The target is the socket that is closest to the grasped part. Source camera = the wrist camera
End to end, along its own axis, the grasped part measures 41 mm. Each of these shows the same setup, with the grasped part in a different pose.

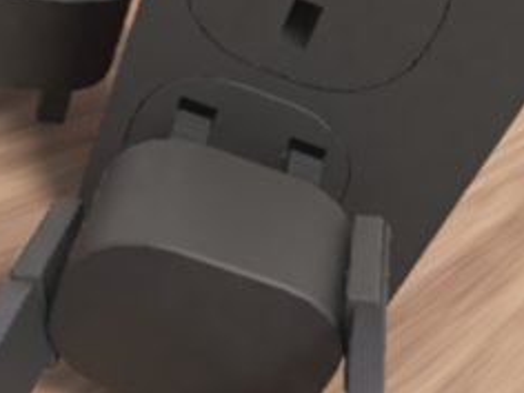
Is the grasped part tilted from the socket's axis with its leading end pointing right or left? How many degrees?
0°
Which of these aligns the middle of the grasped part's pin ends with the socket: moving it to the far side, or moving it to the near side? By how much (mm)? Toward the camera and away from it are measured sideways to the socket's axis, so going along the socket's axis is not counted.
near side, 0.1 mm
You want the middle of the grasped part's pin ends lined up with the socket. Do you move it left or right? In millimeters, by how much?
0.0 mm
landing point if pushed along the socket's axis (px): [234, 168]
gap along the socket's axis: 2.5 mm

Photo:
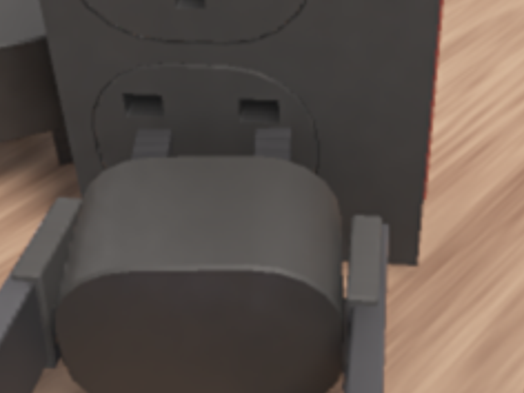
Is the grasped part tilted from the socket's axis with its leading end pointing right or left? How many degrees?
left, 6°
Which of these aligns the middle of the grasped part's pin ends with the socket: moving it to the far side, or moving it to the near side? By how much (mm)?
near side, 2.6 mm
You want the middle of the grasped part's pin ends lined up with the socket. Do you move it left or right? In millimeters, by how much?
left, 3.8 mm
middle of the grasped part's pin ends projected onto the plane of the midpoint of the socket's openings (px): [221, 162]
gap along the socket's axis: 3.2 mm

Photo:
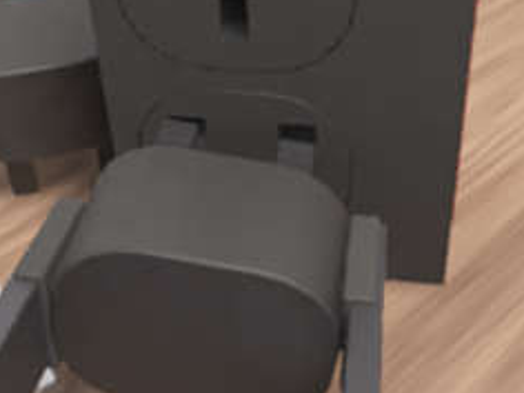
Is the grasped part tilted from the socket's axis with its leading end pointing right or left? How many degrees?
left, 2°
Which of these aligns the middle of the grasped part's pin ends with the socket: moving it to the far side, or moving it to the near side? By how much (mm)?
far side, 5.1 mm
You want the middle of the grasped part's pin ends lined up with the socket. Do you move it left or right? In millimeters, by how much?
right, 1.5 mm
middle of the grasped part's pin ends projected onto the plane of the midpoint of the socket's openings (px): [242, 148]
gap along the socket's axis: 8.9 mm

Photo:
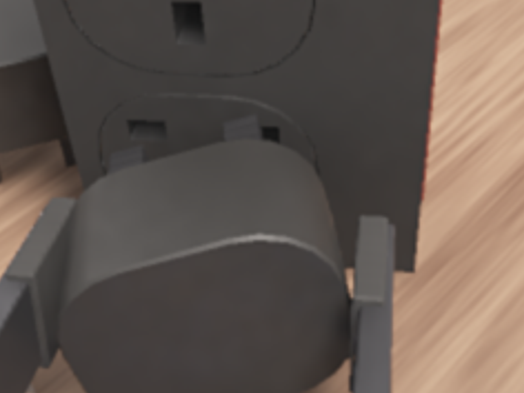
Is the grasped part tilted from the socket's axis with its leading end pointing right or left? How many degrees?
left, 11°
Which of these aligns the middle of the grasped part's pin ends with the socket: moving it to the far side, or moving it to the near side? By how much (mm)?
far side, 2.0 mm
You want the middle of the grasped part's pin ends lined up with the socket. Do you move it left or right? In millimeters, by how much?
right, 0.8 mm
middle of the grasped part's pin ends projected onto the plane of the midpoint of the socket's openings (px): [205, 160]
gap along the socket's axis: 4.9 mm

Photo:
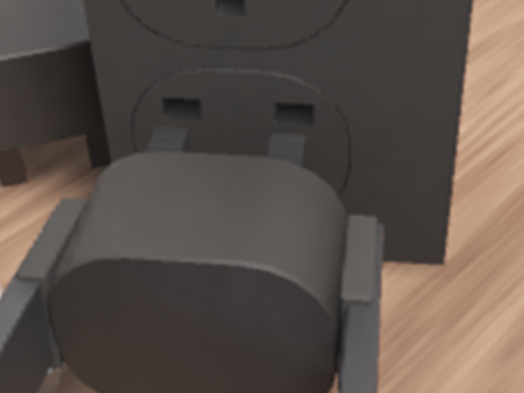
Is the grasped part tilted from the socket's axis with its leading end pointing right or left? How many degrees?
0°
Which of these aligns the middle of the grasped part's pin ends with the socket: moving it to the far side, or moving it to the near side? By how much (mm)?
0.0 mm
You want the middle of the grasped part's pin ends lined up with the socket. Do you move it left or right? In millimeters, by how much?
0.0 mm
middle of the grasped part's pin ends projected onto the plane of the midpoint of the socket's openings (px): [240, 150]
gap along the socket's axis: 8.2 mm

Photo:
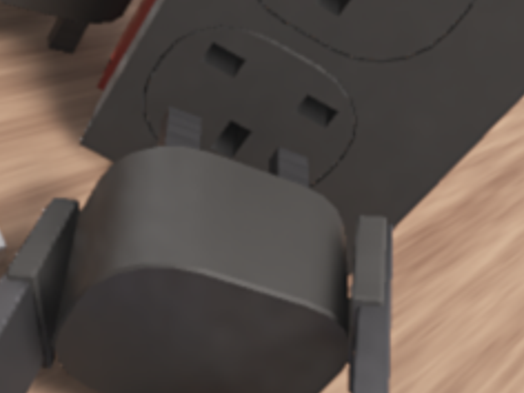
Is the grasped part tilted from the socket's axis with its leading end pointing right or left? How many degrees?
left, 9°
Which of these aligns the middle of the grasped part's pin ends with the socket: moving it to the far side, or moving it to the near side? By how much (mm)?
far side, 0.2 mm
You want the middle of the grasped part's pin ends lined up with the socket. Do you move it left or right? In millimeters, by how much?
right, 3.9 mm
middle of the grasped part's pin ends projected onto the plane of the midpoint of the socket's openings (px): [230, 111]
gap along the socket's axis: 19.2 mm
